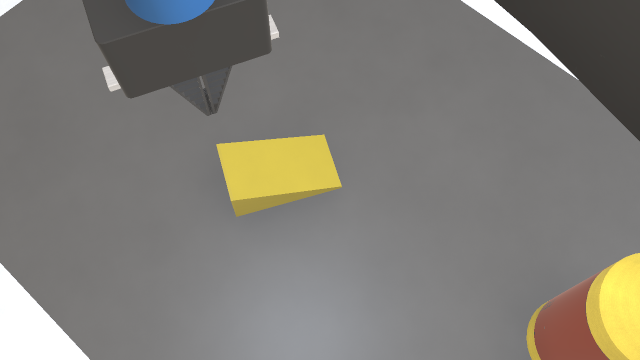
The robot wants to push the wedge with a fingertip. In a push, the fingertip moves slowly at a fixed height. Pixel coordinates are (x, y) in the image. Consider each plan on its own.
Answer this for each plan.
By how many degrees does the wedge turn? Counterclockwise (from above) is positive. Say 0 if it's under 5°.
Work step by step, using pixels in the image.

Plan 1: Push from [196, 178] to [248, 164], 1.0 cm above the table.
Center of mass: [266, 173]
Looking along the push, its line passes 1.1 cm left of the center of mass.
Pushing on the left turns it clockwise.
Answer: -10

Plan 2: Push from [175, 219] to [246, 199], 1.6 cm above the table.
Center of mass: [266, 173]
Looking along the push, its line passes 1.8 cm right of the center of mass.
Pushing on the right turns it counterclockwise.
Answer: 14

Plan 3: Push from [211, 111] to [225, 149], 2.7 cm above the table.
Center of mass: [266, 173]
Looking along the push, its line passes 2.2 cm right of the center of mass.
Pushing on the right turns it counterclockwise.
Answer: 6

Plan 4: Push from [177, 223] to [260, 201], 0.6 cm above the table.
Center of mass: [266, 173]
Looking along the push, its line passes 1.8 cm right of the center of mass.
Pushing on the right turns it counterclockwise.
Answer: 22

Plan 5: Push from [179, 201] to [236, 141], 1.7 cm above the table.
Center of mass: [266, 173]
Looking along the push, its line passes 3.2 cm left of the center of mass.
Pushing on the left turns it clockwise.
Answer: -29

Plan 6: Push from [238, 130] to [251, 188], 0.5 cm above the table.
Center of mass: [266, 173]
Looking along the push, its line passes 1.2 cm right of the center of mass.
Pushing on the right turns it counterclockwise.
Answer: 28
